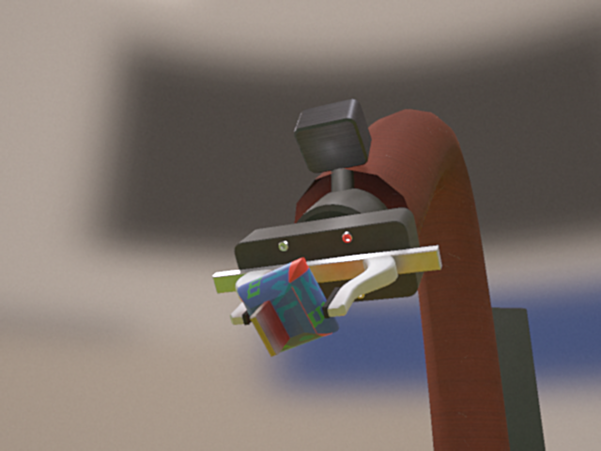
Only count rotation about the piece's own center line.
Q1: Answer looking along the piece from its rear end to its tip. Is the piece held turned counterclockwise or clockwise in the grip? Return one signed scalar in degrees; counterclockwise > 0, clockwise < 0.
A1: -16
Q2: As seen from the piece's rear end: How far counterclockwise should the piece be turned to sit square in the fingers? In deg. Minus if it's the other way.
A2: 16
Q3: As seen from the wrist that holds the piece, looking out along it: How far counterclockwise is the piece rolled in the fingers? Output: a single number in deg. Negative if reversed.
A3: -16
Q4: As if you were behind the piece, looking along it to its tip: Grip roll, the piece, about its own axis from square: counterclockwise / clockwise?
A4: clockwise
